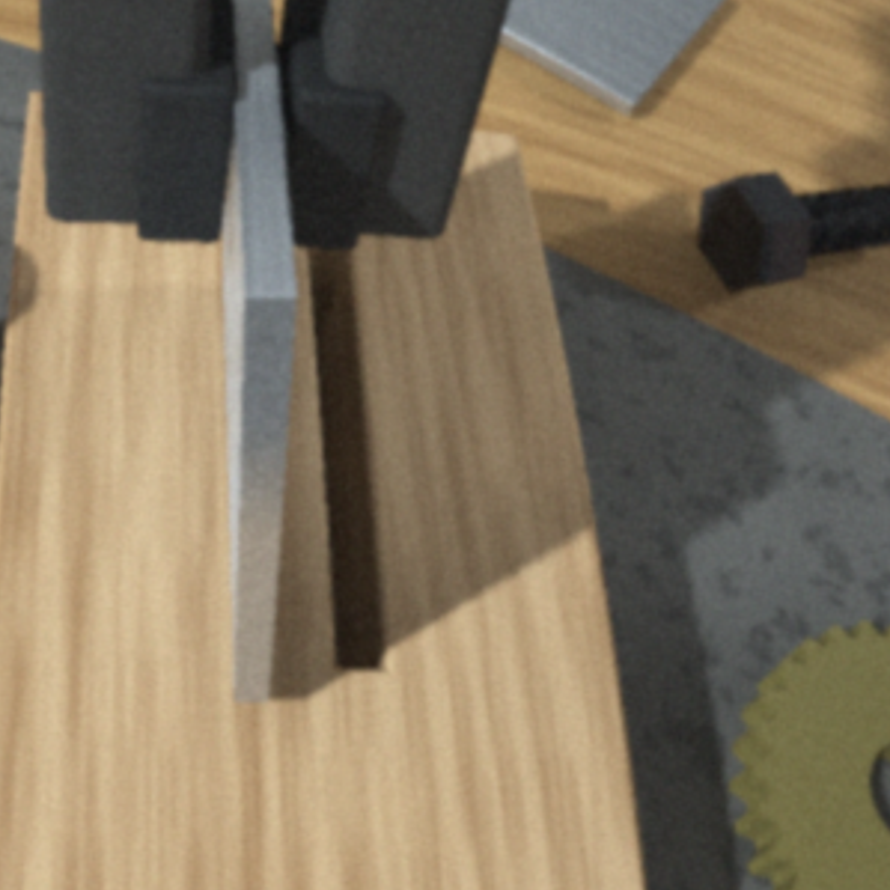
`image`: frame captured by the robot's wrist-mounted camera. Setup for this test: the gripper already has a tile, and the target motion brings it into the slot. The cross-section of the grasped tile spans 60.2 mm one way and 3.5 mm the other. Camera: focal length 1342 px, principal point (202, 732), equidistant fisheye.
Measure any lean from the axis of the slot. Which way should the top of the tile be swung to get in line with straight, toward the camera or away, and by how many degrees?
Toward the camera, 2°
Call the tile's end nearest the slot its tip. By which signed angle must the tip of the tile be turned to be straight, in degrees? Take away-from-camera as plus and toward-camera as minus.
+2°
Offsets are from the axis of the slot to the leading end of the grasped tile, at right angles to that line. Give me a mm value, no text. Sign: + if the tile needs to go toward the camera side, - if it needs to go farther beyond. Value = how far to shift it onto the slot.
-11.1
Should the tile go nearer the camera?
No
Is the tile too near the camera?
Yes
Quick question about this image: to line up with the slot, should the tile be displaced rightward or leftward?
It should be displaced rightward.
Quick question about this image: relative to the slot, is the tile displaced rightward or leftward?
It's displaced leftward.
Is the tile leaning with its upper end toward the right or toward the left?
Its upper end is leaning toward the left.
